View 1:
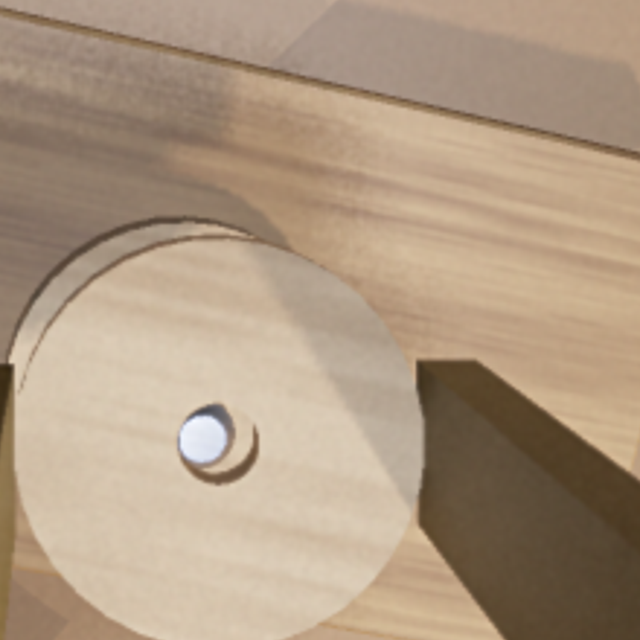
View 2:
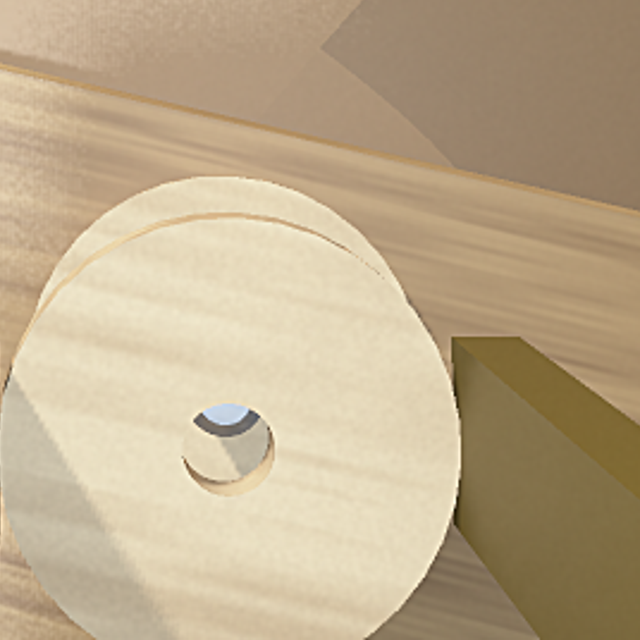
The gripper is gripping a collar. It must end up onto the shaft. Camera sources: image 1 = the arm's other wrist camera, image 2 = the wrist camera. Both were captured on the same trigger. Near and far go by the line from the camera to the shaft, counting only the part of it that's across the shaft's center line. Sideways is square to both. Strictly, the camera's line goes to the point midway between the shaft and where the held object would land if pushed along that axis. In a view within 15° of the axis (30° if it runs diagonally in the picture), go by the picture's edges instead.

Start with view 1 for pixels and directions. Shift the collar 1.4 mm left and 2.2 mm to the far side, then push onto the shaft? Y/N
No. Swing the collar's tail end 2° right and 7° to the far side, pivoting on its leading end. Then make that move, and push it straight on.
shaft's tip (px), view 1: (202, 439)
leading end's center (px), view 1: (213, 432)
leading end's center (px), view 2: (223, 436)
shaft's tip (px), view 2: (224, 398)
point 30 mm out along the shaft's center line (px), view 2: (230, 462)
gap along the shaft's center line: 5.2 mm
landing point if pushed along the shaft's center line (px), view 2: (222, 426)
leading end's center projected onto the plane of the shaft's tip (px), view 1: (204, 415)
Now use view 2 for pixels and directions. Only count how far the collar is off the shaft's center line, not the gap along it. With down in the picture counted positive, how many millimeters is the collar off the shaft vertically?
2.6 mm
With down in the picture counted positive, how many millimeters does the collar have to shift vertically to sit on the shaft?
-2.6 mm
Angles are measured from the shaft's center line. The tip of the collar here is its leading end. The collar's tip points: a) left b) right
a
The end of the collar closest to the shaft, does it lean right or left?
It leans left.
